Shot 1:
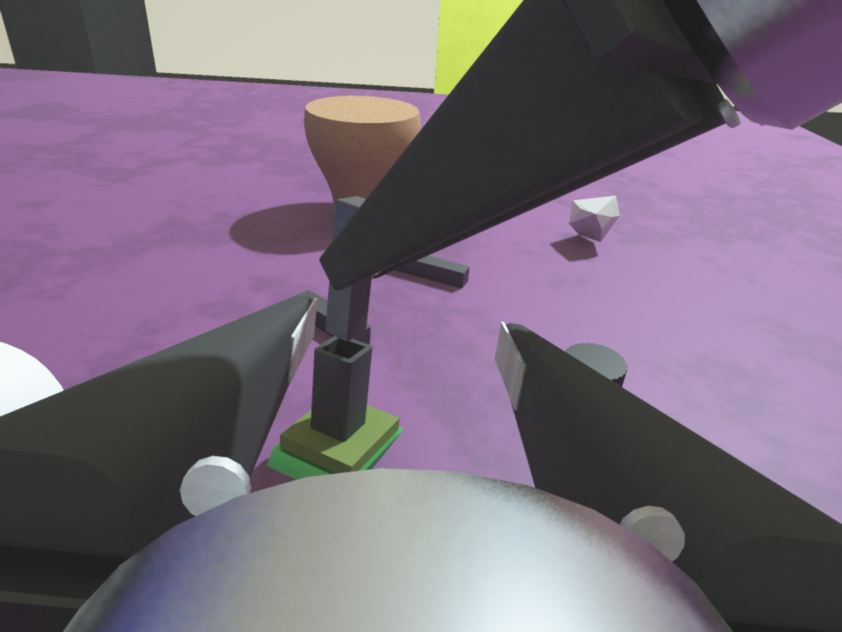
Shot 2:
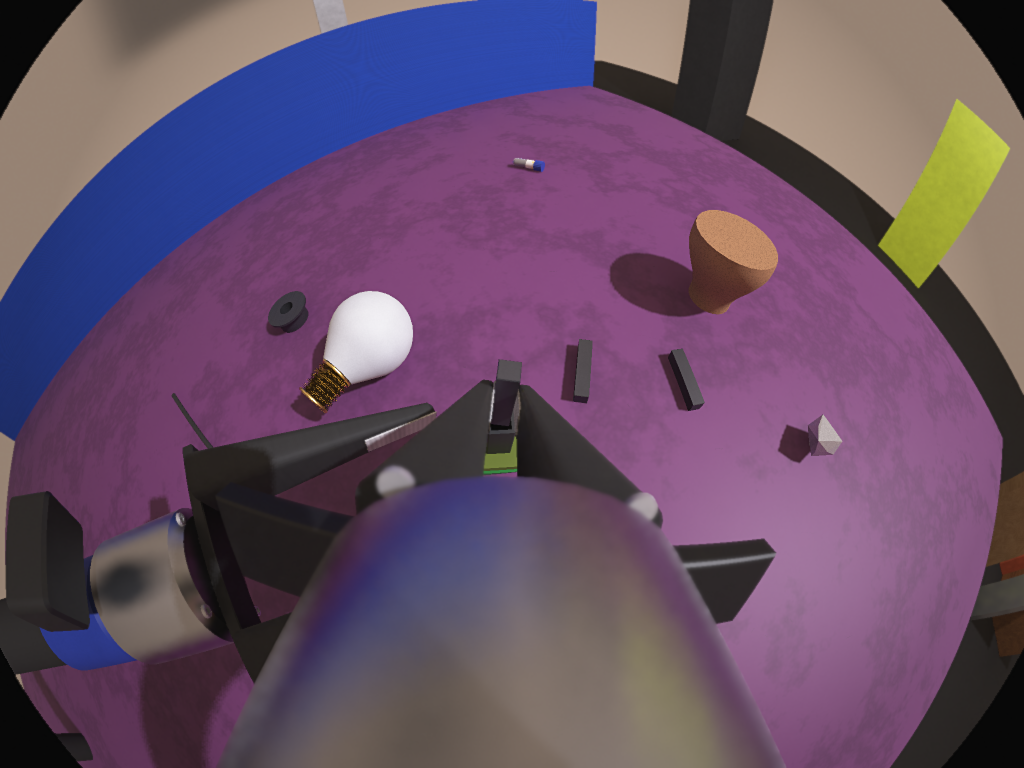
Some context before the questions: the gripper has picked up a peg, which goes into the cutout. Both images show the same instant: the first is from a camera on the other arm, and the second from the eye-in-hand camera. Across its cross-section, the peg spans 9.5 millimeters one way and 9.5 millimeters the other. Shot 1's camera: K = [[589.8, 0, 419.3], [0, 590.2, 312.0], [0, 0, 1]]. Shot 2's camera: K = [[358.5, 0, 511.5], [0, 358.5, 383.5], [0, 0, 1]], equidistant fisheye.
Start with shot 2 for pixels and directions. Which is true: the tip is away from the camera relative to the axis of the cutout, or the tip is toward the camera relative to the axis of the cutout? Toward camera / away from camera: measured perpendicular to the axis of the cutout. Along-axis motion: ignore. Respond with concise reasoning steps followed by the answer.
Shot 2: tip at (500,416), cutout at (500,420)
Shot 1: tip at (345,333), cutout at (343,347)
Let g be the gap along the axis, d the offset away from shot 2's camera, and s the offset to the right in shot 2
s ≈ -0.6 mm
In shot 2 it looks 1.9 mm out along the axis: 0.41 g + 0.91 d = 1.9
In shot 1 it looks 4.9 mm out along the axis: 0.88 g + 0.33 d + 0.35 s = 4.9
Solving: g = 6.0 mm, d = -0.6 mm
Answer: toward
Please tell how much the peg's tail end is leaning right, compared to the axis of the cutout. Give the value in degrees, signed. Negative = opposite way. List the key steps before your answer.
Tip at (500,416)
30 mm back along its center line: (505,388)
If it were straight, that would be at (504,387)
The difference has a component of 1.3 px right
At about 2.33 px/mm, that's 1.3 / 2.33 = 0.6 mm
Its tail end leans asin(0.6 / 30) = 1° that way, so its tip points left
Answer: 1
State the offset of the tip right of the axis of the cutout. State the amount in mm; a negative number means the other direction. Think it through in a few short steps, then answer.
Tip at (500,416), cutout at (500,420)
Gap along the axis ≈ 6.1 mm
Pushed straight in, it lands at (499,421)
Its miss has a component of 1.1 px left
Scale that way ≈ 1.93 px/mm
Offset = 1.1 / 1.93 = 0.6 mm
Answer: -0.6
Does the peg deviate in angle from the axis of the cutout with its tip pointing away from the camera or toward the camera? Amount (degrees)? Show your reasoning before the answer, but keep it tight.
Tip at (500,416)
30 mm back along its center line: (505,388)
If it were straight, that would be at (504,387)
The difference has a component of 0.5 px toward the camera
At about 2.02 px/mm, that's 0.5 / 2.02 = 0.2 mm
Its tail end leans asin(0.2 / 30) = 0° that way
Answer: 0°
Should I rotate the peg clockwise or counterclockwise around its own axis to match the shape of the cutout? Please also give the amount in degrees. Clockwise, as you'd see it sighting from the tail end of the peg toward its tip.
10° counterclockwise
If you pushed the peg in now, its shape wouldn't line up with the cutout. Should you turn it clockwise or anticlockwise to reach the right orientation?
Turn it anticlockwise.
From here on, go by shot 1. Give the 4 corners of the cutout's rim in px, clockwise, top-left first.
(321,349), (339,337), (365,346), (348,359)
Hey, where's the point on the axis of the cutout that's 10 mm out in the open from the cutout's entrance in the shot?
(345,321)
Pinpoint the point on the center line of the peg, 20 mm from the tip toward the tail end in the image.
(350,277)
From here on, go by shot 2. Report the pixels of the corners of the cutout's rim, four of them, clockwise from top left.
(489,411), (510,410), (512,429), (491,430)
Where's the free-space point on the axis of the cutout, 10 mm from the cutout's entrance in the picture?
(502,412)
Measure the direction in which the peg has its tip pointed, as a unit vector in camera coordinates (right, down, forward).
[-0.11, 0.49, 0.87]
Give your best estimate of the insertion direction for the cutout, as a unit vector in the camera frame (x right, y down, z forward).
[-0.09, 0.50, 0.86]
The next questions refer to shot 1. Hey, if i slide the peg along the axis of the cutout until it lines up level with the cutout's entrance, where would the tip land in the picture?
(344,349)
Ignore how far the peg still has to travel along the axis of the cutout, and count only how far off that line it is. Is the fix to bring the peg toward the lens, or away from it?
Away from the lens, 0.9 mm.
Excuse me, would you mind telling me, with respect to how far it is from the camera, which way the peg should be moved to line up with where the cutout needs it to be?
Farther from the camera
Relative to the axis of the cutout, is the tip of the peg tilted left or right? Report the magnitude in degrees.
1° left
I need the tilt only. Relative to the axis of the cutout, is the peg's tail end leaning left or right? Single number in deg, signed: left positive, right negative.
-1
